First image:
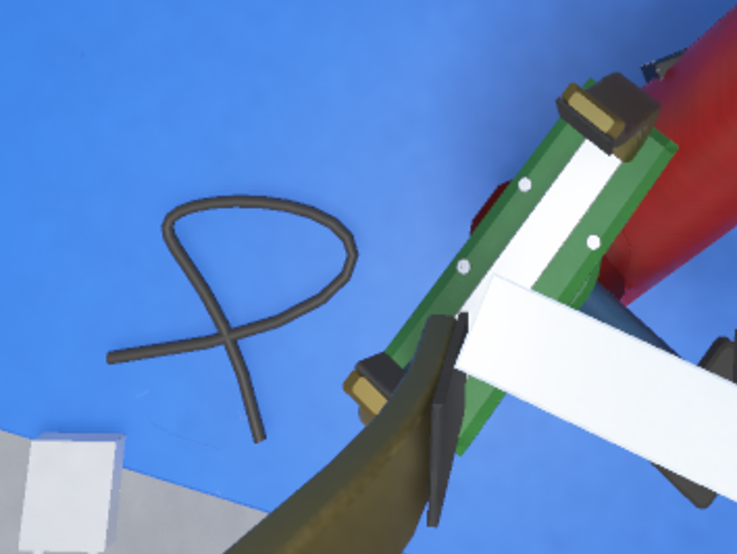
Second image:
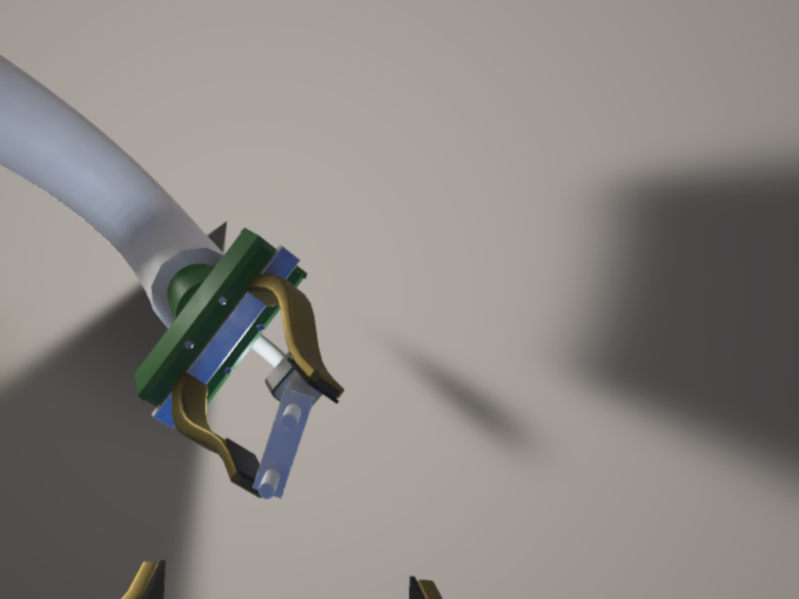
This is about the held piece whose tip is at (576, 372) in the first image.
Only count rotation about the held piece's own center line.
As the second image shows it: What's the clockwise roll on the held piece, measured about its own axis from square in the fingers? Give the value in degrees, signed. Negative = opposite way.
-19.2
